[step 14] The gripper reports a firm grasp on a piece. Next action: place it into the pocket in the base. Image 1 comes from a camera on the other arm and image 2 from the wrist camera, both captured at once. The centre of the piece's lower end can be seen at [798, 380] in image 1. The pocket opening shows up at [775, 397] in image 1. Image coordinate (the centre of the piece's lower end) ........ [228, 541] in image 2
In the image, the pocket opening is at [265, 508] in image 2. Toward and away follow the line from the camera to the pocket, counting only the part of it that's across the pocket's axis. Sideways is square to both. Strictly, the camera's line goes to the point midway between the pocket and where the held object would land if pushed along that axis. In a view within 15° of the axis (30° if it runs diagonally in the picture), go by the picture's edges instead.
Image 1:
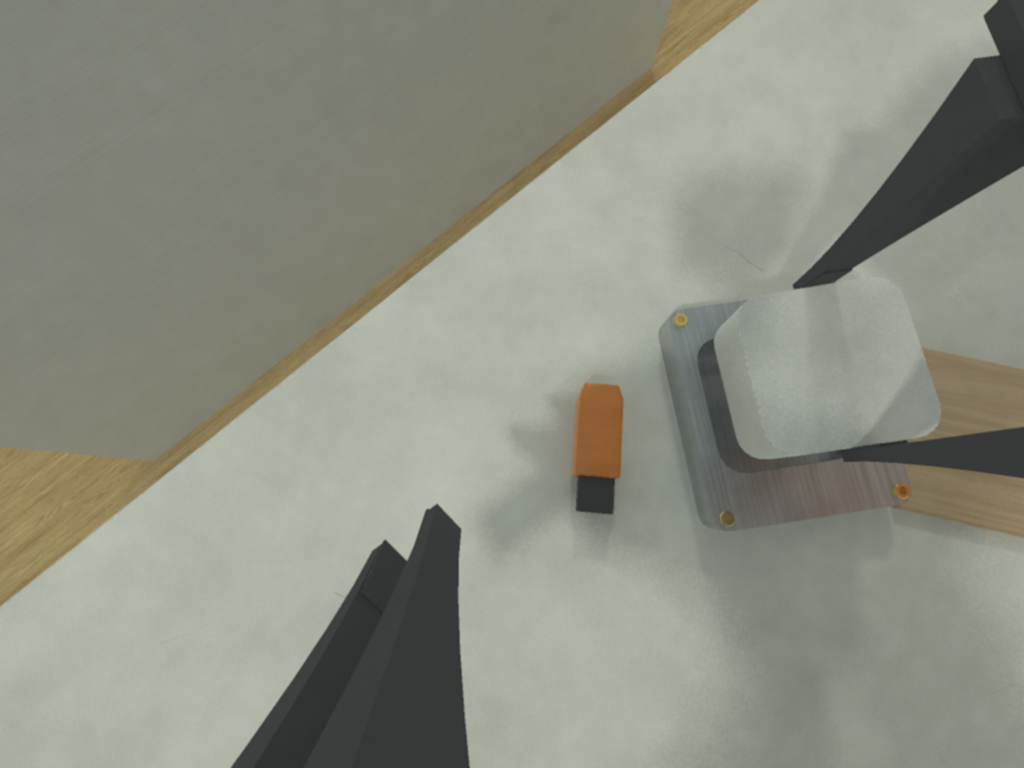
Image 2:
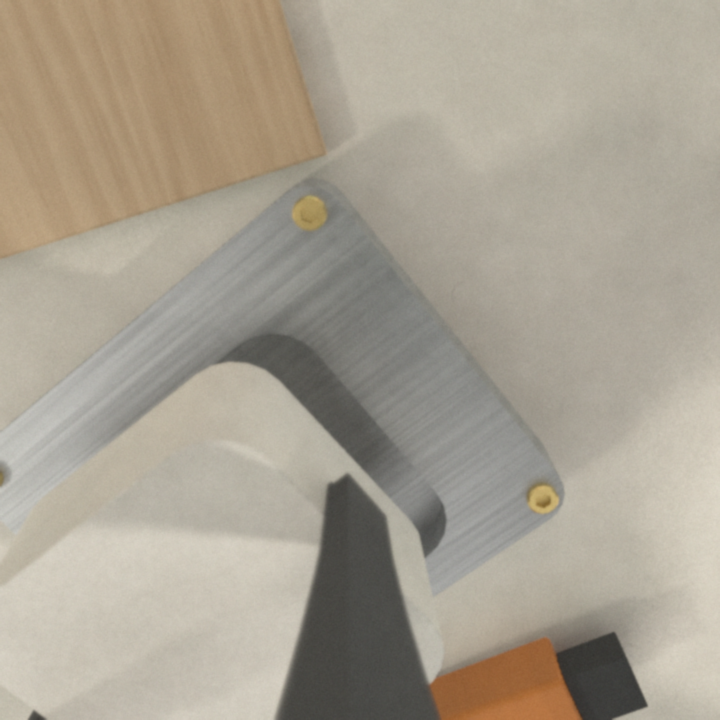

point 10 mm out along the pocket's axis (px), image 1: [787, 392]
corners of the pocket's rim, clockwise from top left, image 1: [692, 341], [822, 322], [862, 455], [724, 477]
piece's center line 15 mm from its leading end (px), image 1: [815, 372]
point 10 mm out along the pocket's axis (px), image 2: [258, 532]
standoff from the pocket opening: 14.0 mm
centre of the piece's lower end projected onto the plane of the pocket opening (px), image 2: [239, 506]
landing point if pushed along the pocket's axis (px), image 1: [780, 387]

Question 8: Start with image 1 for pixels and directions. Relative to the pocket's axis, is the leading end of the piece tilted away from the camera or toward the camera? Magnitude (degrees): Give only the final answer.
6° away

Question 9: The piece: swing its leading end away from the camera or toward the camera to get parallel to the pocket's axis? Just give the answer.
toward

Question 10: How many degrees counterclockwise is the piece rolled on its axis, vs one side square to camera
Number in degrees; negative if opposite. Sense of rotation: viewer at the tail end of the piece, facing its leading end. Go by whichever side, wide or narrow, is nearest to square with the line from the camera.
-15

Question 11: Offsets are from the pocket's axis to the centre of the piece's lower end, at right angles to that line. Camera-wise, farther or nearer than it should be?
Farther

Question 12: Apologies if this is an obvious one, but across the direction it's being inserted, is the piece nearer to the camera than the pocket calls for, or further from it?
further

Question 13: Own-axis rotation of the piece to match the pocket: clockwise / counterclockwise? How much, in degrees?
0°
